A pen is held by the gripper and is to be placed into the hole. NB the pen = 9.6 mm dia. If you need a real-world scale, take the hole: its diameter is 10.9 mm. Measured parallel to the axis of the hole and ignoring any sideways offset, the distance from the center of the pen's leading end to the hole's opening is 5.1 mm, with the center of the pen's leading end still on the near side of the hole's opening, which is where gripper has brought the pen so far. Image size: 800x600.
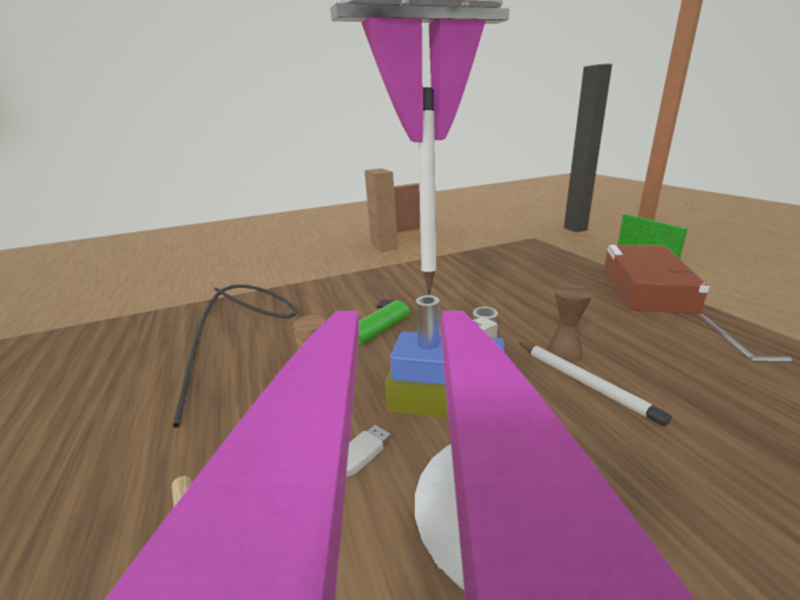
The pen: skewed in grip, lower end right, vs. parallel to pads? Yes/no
no
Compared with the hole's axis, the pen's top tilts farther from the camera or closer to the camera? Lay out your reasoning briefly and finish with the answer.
If it were straight, the pen would be seen about 65° from end-on
It's seen about 74° from end-on
Its top leans 74 - 65 = 9° farther from the camera, so its lower end points closer to the camera
Answer: farther
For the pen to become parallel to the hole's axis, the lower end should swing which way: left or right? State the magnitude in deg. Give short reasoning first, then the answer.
Lower end at [429, 295]
50 mm back along its center line: [427, 219]
If it were straight, that would be at [427, 221]
The difference has a component of 0.7 px right
At about 1.61 px/mm, that's 0.7 / 1.61 = 0.4 mm
Its top leans asin(0.4 / 50) = 0° that way
Answer: 0°
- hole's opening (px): [427, 300]
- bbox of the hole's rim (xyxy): [419, 297, 435, 303]
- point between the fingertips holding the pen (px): [428, 141]
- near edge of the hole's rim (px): [427, 303]
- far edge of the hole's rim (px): [427, 297]
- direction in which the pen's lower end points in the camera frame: [0.04, 0.95, 0.30]
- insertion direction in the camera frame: [0.06, 0.90, 0.44]
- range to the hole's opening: 27.6 cm
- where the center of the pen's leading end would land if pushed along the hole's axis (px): [429, 302]
